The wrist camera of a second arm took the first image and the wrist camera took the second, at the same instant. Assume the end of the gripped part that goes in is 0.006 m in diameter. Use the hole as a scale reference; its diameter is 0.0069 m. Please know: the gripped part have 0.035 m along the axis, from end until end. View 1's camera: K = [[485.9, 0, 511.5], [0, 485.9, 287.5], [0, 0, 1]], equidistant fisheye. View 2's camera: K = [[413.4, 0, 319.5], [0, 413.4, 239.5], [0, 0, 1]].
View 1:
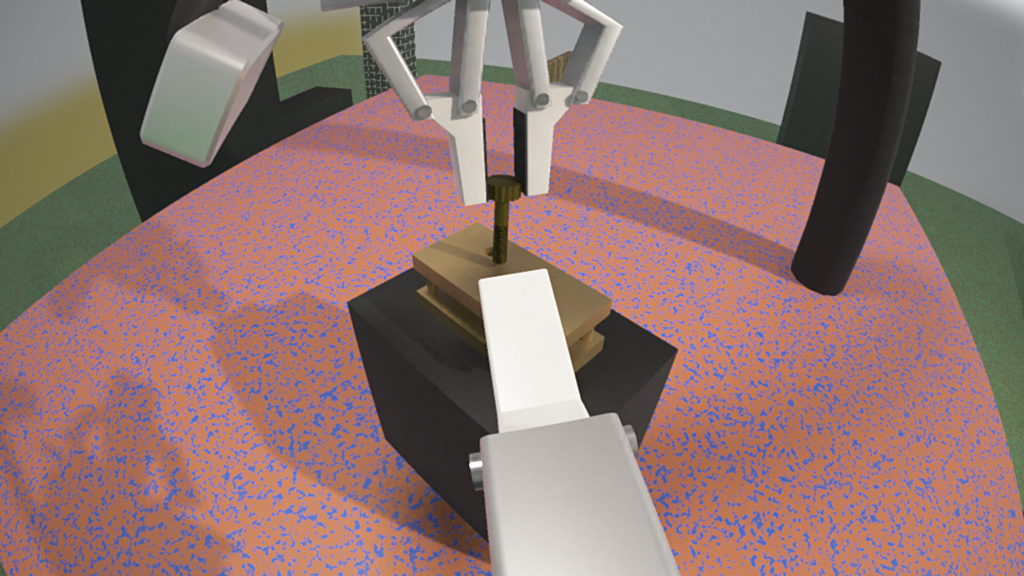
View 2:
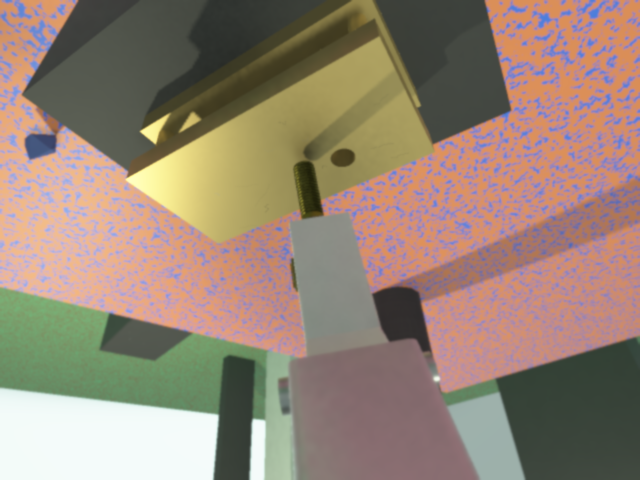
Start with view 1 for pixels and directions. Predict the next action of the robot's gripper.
Swing the gripped part's tail end 7° toward the viewer, pivoting on its tip. Shift the gripped part 3.2 mm to the left and 10.4 mm away from the viewer. Then guide it straight in.
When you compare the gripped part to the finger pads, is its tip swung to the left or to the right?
Left
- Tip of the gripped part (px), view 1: (499, 261)
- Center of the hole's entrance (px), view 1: (491, 251)
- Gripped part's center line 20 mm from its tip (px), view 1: (501, 216)
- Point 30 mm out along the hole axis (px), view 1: (492, 189)
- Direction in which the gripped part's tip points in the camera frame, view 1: [-0.05, 0.84, 0.54]
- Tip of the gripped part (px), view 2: (303, 167)
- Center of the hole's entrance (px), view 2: (343, 158)
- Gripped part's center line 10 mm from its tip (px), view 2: (308, 196)
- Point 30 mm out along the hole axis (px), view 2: (353, 248)
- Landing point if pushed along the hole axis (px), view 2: (303, 161)
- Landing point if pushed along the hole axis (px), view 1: (499, 266)
